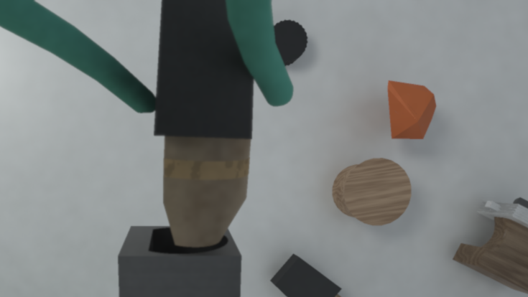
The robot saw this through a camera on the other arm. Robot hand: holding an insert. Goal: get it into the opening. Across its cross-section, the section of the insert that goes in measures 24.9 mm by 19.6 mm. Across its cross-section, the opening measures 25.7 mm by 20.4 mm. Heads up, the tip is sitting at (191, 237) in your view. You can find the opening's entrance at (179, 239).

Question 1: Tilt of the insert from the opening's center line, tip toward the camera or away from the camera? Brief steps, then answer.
Tip at (191, 237)
50 mm back along its center line: (201, 14)
If it were straight, that would be at (192, 15)
The difference has a component of 1.9 px toward the camera
At about 1.2 px/mm, that's 1.9 / 1.2 = 1.6 mm
Its rear end leans asin(1.6 / 50) = 2° that way, so its tip points away from the camera
Answer: Away
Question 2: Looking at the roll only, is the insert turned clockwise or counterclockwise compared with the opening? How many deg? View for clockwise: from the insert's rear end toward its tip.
Counterclockwise, 2 degrees
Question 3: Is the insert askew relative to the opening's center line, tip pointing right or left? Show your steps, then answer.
Tip at (191, 237)
50 mm back along its center line: (201, 14)
If it were straight, that would be at (192, 15)
The difference has a component of 9.1 px right
At about 4.64 px/mm, that's 9.1 / 4.64 = 2.0 mm
Its rear end leans asin(2.0 / 50) = 2° that way, so its tip points left
Answer: Left
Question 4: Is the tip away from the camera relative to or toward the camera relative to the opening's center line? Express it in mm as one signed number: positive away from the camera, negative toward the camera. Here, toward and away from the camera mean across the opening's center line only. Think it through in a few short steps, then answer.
Tip at (191, 237), opening at (179, 239)
Gap along the axis ≈ 2.9 mm
Pushed straight in, it lands at (191, 248)
Its miss has a component of 9.8 px toward the camera
Scale that way ≈ 1.13 px/mm
Offset = 9.8 / 1.13 = 8.7 mm
Answer: -8.7
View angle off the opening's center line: 74 degrees
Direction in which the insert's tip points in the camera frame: [-0.04, 0.97, 0.23]
